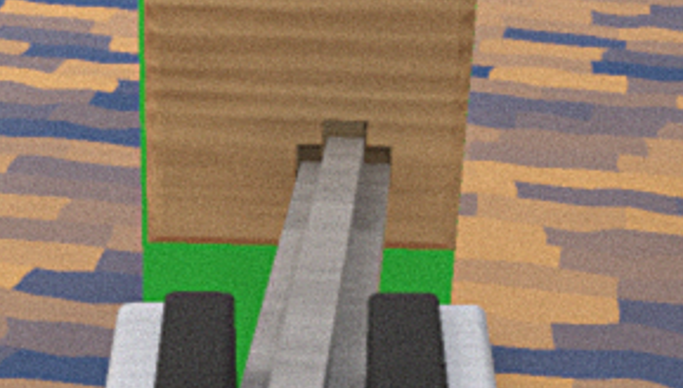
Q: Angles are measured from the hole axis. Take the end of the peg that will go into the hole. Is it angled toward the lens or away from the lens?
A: Away from the lens
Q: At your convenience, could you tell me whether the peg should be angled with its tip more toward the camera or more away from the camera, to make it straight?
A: Toward
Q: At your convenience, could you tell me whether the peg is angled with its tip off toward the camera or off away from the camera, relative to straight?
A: Away
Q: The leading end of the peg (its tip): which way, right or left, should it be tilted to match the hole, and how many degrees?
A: Left, 5°
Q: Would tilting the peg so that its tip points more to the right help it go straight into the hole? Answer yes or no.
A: no
